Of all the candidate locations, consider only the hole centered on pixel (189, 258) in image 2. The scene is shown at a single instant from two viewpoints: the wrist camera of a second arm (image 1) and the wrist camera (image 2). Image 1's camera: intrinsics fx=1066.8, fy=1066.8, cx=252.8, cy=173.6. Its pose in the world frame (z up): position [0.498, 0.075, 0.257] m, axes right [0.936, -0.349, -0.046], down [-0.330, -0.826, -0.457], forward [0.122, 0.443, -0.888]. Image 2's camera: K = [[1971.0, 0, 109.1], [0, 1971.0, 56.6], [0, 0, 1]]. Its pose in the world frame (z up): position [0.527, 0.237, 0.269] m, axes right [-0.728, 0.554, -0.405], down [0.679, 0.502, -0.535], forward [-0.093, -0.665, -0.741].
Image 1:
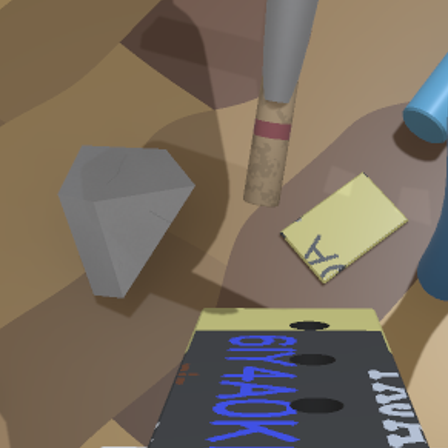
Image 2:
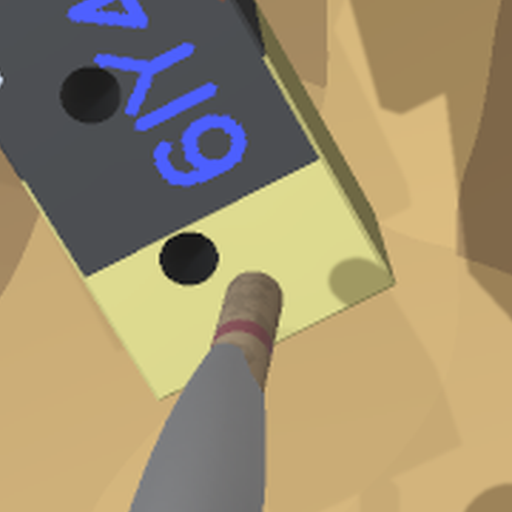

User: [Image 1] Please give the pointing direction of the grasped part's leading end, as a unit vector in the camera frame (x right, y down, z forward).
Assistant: [-0.15, 0.98, 0.16]
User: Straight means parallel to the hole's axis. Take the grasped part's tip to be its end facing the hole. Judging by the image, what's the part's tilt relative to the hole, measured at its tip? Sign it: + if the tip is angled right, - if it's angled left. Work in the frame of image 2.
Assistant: 10°
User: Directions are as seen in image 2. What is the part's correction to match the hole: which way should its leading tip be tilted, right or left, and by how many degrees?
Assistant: Left, 10 degrees
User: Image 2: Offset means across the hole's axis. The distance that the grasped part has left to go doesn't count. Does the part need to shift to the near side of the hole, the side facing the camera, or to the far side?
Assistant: far
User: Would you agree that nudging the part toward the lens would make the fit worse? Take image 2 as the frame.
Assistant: Yes
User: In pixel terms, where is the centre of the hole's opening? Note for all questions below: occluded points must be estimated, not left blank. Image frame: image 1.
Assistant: (309, 325)
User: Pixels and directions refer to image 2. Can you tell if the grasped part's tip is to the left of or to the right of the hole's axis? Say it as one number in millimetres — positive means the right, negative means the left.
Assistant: 5.8
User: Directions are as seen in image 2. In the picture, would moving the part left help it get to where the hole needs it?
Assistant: Yes
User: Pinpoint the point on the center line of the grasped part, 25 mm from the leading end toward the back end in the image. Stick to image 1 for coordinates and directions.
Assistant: (288, 26)
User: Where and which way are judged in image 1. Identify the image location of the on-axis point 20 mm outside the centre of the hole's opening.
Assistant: (309, 187)
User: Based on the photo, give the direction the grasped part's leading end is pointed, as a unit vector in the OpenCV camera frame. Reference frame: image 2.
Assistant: [0.18, -0.34, 0.93]
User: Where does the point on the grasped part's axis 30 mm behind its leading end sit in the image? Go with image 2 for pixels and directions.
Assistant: (210, 474)
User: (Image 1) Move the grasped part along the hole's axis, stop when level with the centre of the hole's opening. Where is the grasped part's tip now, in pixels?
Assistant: (261, 327)
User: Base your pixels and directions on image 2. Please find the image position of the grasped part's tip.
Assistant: (255, 296)
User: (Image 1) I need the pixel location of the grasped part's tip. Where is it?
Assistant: (260, 202)
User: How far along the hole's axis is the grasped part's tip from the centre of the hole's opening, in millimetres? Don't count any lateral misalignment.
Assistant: 18.0 mm
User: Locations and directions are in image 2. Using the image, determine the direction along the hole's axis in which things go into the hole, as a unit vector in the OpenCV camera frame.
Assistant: [0.00, -0.33, 0.94]
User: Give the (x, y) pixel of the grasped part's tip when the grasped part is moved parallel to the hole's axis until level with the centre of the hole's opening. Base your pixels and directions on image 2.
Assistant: (242, 214)
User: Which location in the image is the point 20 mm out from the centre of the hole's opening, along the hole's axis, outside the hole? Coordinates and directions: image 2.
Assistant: (196, 354)
